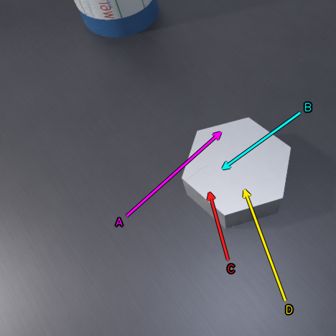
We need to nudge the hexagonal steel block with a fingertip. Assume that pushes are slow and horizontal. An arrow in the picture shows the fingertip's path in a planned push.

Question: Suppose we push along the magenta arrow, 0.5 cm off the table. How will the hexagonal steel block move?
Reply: It slides, and turns clockwise by about 25° (seen from above).
